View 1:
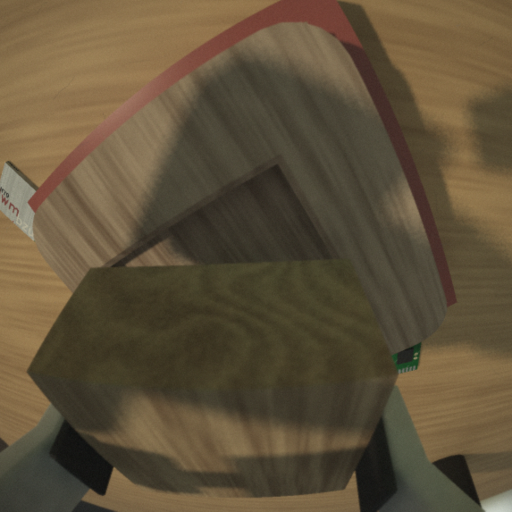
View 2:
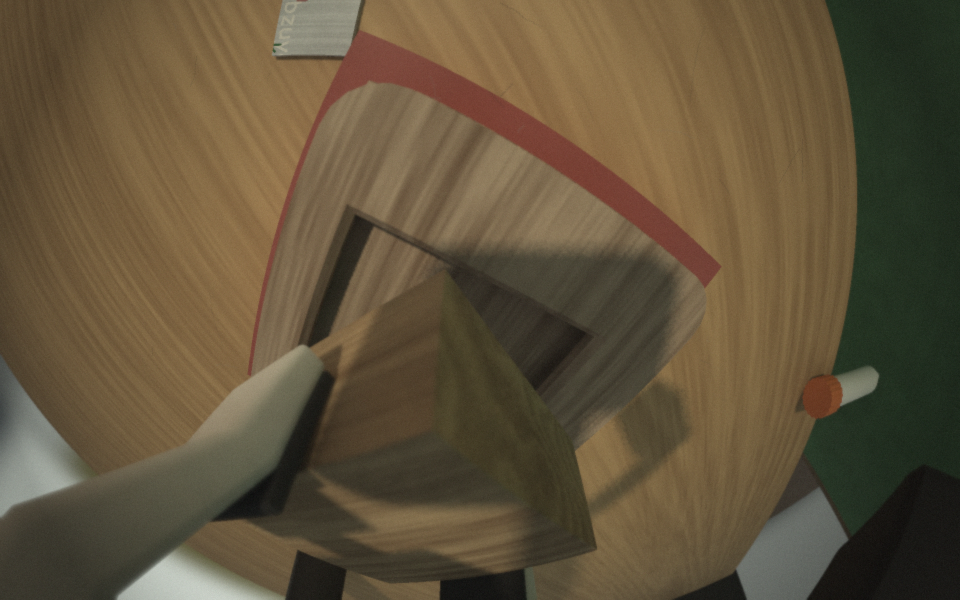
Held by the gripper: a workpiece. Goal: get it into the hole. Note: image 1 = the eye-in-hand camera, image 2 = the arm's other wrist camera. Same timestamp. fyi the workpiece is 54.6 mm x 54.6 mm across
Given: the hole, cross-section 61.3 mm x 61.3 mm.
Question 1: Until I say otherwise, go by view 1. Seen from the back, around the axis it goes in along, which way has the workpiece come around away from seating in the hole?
Clockwise

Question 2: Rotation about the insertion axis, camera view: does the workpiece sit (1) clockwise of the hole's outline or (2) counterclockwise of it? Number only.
1

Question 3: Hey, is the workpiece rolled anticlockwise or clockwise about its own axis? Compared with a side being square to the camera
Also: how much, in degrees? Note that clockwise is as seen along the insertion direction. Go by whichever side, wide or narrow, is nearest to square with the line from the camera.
10° anticlockwise

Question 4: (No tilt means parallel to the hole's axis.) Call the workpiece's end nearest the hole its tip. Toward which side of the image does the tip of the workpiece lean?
Left

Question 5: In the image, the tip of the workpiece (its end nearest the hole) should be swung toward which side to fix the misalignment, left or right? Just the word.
right

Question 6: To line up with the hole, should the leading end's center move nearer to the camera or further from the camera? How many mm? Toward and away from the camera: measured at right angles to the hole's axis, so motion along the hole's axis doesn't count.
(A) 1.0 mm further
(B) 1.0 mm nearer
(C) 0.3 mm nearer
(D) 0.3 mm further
B
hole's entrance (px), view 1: (238, 315)
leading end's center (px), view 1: (227, 355)
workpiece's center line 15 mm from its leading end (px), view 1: (224, 406)
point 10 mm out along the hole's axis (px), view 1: (233, 340)
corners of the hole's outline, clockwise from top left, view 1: (96, 278), (277, 165), (377, 339), (219, 396)
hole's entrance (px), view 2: (423, 379)
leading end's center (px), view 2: (411, 421)
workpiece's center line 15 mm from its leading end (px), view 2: (405, 481)
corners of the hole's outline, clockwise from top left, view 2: (351, 216), (596, 341), (471, 470), (289, 401)
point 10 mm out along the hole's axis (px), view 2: (419, 409)
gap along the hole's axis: 14.3 mm
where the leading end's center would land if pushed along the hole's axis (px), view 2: (418, 378)
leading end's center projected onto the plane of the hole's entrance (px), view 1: (234, 317)

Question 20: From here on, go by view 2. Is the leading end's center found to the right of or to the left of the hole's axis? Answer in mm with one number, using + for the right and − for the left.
-1.3

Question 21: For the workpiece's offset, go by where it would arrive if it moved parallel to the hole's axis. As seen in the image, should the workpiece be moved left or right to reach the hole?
Right
